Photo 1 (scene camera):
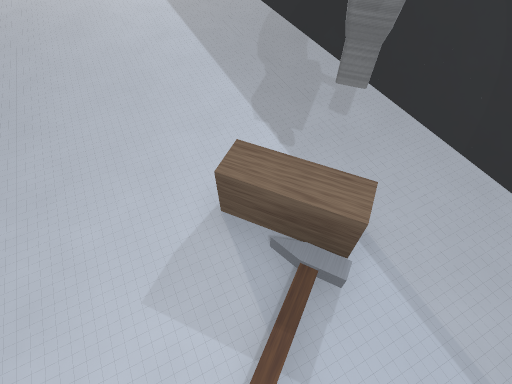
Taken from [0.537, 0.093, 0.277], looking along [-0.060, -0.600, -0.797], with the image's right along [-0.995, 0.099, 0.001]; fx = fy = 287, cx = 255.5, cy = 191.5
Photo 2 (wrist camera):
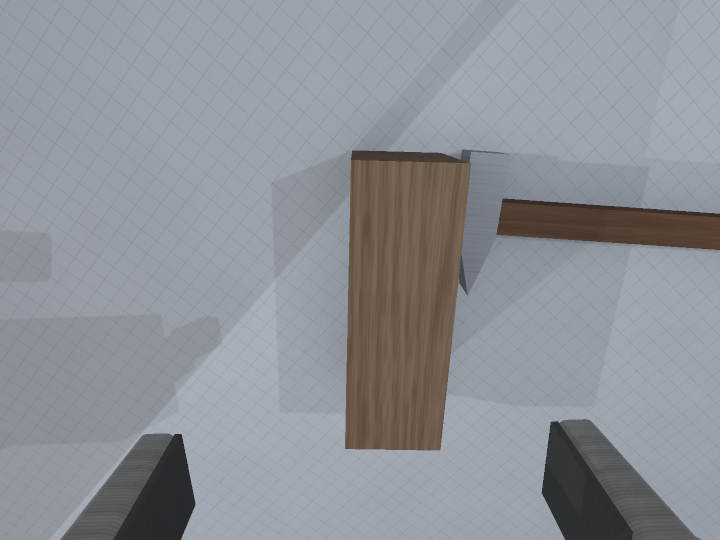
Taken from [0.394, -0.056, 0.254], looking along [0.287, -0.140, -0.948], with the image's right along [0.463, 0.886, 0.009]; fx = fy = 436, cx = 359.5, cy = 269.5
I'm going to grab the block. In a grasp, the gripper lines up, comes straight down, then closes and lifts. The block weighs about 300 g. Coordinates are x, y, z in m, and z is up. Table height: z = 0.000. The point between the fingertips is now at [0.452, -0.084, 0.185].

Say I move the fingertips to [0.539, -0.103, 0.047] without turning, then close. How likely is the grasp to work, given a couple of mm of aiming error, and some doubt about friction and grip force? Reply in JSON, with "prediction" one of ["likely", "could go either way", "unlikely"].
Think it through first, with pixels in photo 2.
Open fingertips: [339, 406] and [464, 402]
Their height above the table: 0.047 m
Way in: clear.
The fingers overlap it by 0.022 m from their tips.
Width at the pads: 0.049 m
Once gripped, the pads press on it head-on.
Weight: about 300 g
Center of mass: [394, 294], 0.062 m horizontally from the middle of where it's gripped
The pads can hold that.
Answer: {"prediction": "likely"}
